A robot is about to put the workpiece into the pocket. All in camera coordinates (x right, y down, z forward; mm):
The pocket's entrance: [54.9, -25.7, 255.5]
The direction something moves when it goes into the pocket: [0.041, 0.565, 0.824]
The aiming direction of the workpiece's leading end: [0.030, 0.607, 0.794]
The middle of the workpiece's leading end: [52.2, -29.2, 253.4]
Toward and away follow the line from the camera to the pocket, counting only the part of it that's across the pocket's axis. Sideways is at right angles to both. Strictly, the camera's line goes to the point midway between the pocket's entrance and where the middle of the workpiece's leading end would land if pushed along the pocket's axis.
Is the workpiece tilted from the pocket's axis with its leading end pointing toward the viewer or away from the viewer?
toward

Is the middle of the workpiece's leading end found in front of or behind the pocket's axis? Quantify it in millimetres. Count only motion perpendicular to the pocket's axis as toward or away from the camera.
1.0 mm behind

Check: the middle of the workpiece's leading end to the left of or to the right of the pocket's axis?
left
